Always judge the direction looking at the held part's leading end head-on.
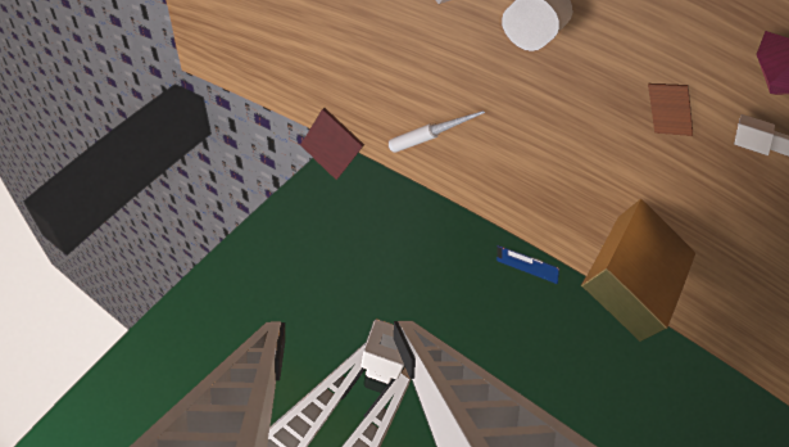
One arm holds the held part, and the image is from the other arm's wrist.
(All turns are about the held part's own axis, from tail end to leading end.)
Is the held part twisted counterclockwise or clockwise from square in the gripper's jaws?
counterclockwise

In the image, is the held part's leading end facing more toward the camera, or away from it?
toward
